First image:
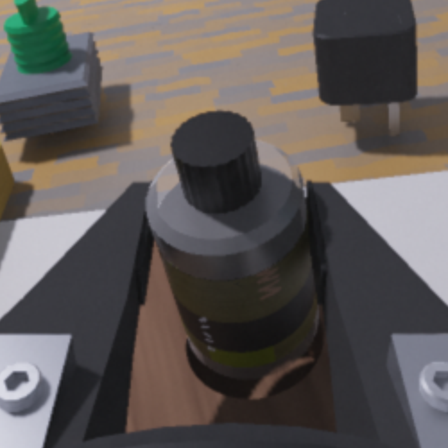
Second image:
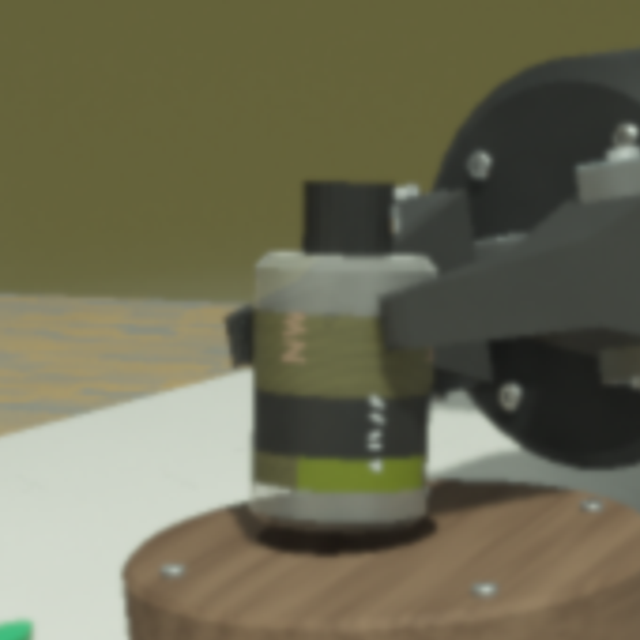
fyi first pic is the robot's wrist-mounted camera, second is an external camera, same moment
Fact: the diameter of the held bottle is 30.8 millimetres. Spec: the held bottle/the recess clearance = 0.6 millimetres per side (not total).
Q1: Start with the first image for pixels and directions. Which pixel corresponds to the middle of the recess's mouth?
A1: (254,336)
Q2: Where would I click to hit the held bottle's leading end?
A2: (252,320)
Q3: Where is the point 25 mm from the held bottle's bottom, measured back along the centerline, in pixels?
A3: (237,250)
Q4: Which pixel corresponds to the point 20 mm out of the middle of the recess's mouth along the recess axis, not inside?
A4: (242,272)
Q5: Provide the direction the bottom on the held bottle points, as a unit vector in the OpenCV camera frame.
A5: [0.15, 0.80, 0.58]
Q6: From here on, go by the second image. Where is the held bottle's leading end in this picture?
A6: (336,520)
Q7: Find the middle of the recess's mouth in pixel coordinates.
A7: (347,531)
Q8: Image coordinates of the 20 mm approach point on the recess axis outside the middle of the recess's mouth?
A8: (340,419)
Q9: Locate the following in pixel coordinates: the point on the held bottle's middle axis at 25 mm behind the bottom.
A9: (342,375)
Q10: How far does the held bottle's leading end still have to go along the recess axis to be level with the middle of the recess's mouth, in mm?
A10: 2.6 mm
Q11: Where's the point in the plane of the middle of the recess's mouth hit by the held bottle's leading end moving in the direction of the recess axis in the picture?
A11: (337,534)
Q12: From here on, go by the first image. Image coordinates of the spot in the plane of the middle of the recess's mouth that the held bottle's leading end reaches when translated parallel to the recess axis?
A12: (254,327)
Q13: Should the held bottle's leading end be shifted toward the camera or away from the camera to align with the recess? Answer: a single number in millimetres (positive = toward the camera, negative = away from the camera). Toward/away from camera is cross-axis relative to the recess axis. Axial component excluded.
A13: 2.4
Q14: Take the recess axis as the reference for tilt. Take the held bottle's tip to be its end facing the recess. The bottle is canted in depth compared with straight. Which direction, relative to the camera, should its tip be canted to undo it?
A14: Toward the camera
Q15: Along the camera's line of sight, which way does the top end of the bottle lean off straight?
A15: Toward the camera
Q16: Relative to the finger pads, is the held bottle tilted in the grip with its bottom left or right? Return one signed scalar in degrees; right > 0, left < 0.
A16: 9
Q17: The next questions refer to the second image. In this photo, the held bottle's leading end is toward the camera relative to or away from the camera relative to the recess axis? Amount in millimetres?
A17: toward, 1.7 mm
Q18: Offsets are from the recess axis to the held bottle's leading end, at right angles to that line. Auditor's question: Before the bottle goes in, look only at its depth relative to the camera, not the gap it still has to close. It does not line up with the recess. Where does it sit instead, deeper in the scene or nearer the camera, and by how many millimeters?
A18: Nearer the camera, 1.7 mm
